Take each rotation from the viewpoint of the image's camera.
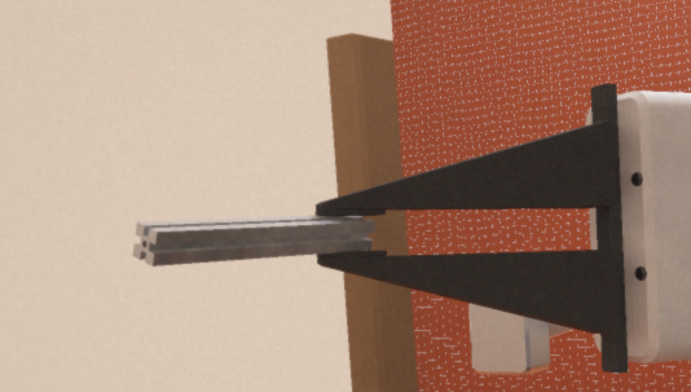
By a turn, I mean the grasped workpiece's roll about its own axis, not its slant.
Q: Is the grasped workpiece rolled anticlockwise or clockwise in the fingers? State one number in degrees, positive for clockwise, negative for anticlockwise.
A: 19

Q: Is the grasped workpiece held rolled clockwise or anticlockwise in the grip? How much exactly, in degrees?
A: 19° clockwise
